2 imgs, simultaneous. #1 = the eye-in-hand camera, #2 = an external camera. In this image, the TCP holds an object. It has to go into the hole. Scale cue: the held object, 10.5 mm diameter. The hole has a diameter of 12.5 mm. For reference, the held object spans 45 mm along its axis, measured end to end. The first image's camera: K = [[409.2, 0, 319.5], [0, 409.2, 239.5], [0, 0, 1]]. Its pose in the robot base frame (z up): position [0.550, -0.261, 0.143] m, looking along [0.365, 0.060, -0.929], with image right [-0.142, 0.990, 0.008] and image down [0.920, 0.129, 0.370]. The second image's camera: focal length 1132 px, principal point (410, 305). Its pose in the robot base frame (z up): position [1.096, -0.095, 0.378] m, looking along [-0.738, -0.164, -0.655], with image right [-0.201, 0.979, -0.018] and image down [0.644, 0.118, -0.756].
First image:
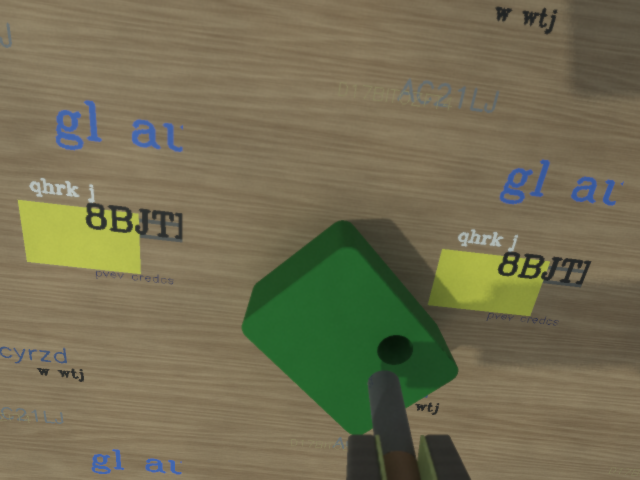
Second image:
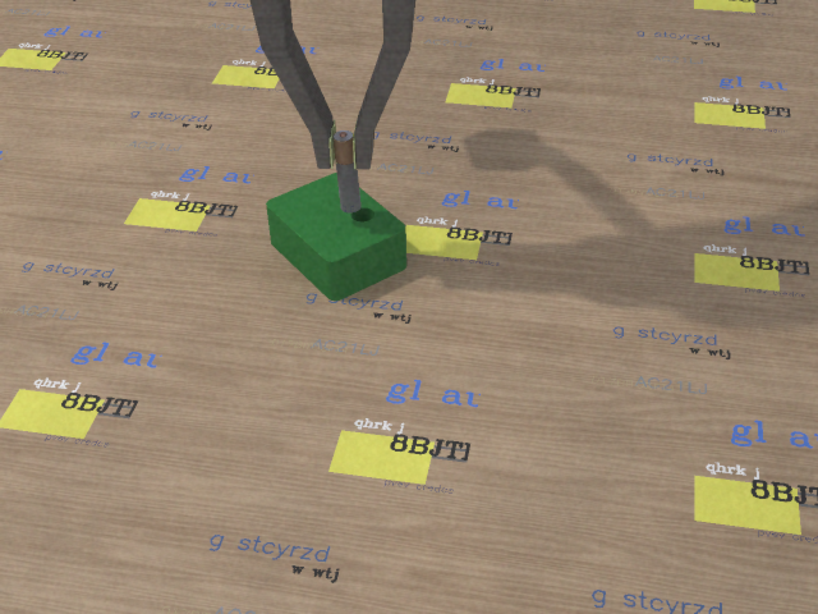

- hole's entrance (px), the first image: (395, 350)
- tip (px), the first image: (383, 382)
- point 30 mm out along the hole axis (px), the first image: (414, 417)
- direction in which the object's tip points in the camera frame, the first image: [0.02, -0.40, 0.92]
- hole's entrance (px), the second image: (362, 214)
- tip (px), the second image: (351, 207)
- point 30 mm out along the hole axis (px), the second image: (359, 166)
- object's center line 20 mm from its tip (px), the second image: (347, 175)
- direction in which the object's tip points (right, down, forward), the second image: [0.05, 0.74, 0.68]
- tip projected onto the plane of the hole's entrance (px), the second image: (351, 221)
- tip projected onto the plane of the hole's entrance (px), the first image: (379, 364)
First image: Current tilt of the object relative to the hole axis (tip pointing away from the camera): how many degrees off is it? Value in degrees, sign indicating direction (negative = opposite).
-1
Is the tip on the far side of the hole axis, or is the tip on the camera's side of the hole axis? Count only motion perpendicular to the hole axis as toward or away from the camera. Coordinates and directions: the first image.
far side
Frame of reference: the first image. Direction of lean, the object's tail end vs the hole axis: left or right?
left
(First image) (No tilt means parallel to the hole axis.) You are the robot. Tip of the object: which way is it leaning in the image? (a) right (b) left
a
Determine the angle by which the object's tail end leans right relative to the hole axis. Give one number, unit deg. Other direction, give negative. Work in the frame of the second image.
-2
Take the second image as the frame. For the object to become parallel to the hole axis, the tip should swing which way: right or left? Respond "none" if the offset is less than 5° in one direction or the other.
none
